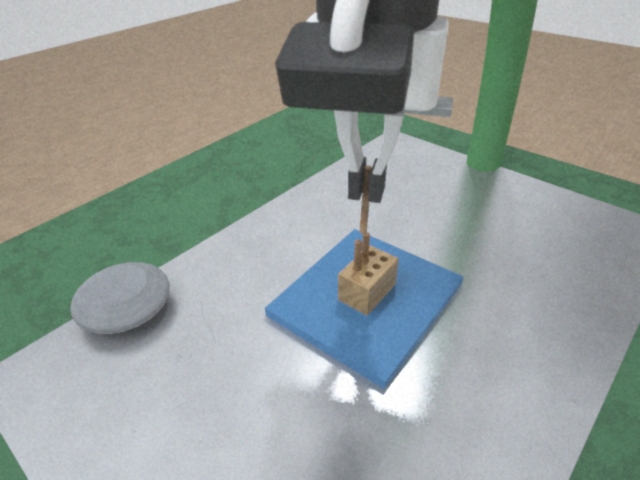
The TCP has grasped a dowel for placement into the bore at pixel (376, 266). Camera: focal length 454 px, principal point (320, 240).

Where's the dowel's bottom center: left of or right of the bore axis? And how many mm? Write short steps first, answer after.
Bottom at (363, 232), bore at (376, 266)
Gap along the axis ≈ 35.8 mm
Pushed straight in, it lands at (361, 263)
Its miss has a component of 15.2 px left
Scale that way ≈ 1.14 px/mm
Offset = 15.2 / 1.14 = 13.3 mm
Answer: 13.3 mm left
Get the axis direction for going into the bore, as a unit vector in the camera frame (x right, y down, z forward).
[0.02, 0.77, 0.63]
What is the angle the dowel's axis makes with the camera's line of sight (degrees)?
55
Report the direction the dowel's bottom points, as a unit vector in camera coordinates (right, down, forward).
[-0.01, 0.80, 0.60]
